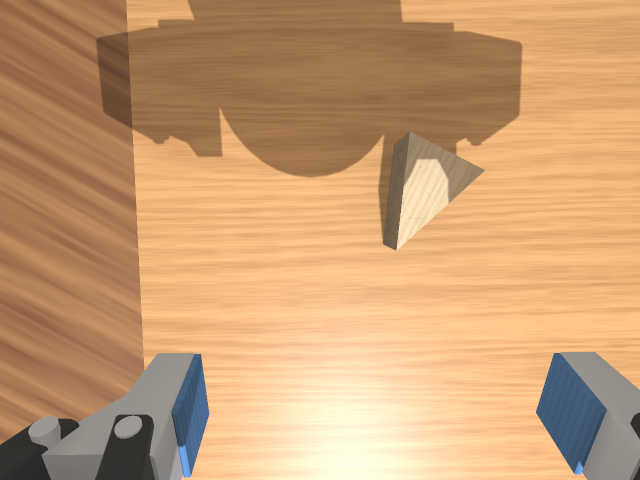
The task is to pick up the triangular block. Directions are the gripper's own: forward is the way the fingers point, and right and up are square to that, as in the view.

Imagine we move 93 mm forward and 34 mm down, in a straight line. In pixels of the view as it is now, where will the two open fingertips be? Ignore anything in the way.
(259, 297) and (429, 297)

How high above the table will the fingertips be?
-2 mm

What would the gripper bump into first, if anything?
The table

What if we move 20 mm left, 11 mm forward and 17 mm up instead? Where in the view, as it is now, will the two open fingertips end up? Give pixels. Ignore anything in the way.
(128, 299) and (458, 299)

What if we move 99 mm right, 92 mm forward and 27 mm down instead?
(462, 285) and (633, 286)

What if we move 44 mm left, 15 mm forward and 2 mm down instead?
(63, 350) and (361, 350)

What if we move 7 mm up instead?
(202, 362) and (550, 362)
